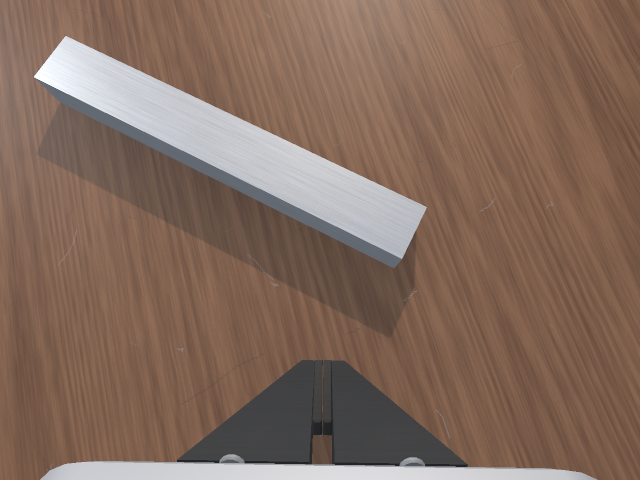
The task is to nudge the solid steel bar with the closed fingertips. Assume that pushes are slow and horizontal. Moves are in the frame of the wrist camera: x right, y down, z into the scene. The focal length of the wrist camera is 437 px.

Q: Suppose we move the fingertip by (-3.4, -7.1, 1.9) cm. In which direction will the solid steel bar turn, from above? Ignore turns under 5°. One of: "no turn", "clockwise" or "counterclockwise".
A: counterclockwise

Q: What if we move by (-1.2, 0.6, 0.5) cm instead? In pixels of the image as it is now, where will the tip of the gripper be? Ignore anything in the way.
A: (286, 380)

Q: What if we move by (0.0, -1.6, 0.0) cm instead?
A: (323, 314)

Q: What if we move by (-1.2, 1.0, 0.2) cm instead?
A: (285, 394)

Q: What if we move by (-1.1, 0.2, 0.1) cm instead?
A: (289, 372)

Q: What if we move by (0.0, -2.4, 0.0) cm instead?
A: (323, 290)
